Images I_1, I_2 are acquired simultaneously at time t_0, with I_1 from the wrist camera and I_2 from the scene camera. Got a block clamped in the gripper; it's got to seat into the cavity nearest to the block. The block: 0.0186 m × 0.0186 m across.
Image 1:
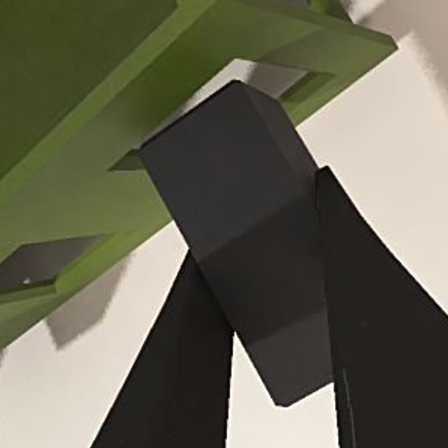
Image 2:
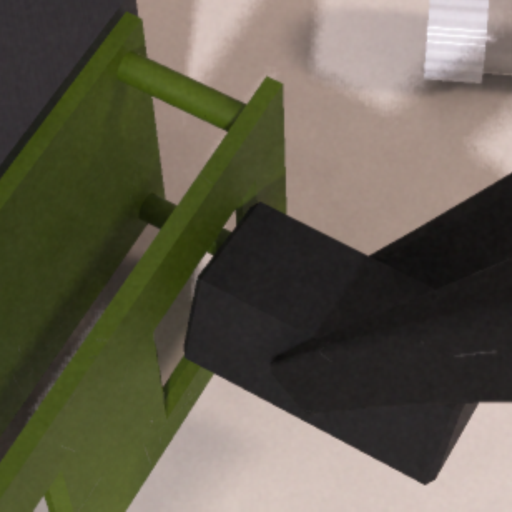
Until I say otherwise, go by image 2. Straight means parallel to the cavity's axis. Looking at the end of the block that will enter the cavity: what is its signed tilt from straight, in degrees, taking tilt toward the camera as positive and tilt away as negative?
3°
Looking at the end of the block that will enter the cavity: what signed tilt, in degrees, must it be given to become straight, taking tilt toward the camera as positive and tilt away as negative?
-3°
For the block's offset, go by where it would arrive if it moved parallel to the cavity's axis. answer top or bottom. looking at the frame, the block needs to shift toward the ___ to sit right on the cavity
bottom
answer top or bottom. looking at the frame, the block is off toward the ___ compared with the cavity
top
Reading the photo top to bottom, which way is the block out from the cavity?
Toward the top
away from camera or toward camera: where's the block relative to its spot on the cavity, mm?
toward camera, 6 mm
